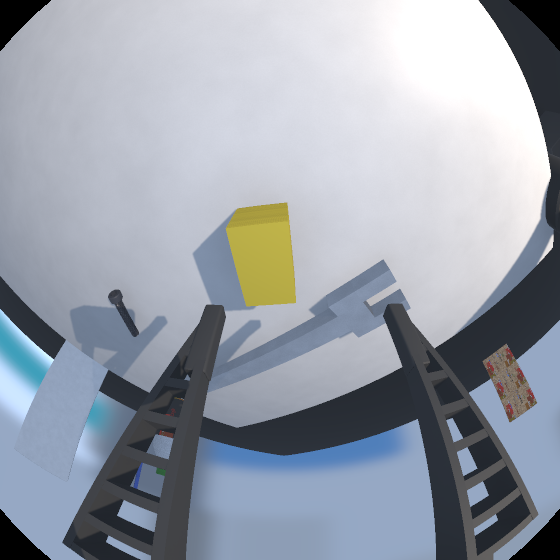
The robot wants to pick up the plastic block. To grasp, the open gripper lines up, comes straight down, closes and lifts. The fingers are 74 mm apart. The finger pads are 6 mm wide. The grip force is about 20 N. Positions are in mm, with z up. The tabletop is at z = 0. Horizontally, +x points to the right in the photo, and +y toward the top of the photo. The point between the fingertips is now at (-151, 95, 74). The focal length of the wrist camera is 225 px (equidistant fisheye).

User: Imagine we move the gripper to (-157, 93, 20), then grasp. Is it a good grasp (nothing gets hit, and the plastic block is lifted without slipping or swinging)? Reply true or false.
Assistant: true

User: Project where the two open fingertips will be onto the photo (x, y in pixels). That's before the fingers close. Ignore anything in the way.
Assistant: (233, 254) and (346, 254)

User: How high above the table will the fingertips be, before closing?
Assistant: 20 mm
